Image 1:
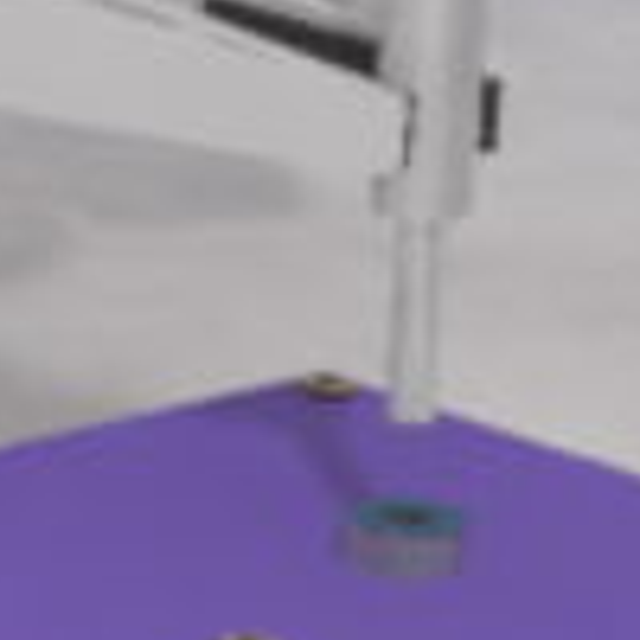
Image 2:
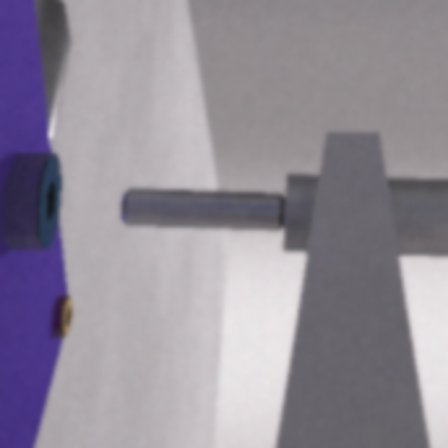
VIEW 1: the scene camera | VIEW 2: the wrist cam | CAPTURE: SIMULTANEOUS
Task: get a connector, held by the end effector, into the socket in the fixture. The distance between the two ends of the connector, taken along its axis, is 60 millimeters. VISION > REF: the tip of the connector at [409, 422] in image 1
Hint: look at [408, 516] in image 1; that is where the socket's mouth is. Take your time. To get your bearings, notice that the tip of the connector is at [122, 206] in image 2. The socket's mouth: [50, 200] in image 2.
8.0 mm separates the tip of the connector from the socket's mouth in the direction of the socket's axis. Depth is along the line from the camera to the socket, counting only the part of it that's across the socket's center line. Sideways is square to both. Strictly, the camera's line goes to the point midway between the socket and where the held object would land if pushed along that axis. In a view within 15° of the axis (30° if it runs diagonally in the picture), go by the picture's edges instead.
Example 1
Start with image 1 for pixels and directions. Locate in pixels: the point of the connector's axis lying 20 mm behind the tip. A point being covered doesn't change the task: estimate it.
[423, 184]
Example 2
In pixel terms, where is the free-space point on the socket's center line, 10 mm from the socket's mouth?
[419, 398]
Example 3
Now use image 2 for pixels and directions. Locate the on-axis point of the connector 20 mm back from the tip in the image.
[303, 212]
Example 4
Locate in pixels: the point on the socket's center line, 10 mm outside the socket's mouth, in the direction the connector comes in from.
[140, 200]
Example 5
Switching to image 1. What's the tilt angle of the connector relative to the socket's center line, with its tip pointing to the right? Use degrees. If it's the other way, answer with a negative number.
2
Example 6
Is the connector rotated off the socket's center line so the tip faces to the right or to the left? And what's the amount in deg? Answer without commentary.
Right, 2 deg
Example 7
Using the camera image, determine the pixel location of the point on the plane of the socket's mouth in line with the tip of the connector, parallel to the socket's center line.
[400, 516]
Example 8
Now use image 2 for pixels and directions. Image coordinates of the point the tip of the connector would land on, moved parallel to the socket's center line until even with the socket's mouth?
[50, 206]
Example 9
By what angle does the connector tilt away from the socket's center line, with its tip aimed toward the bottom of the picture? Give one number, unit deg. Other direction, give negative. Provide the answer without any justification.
-2
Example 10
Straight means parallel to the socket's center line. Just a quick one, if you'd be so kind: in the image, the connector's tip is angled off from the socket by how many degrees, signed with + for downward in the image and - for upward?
-2°
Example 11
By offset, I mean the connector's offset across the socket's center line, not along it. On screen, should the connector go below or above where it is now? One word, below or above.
above
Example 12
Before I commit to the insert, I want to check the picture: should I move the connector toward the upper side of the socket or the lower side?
Move it toward the upper side in the picture.
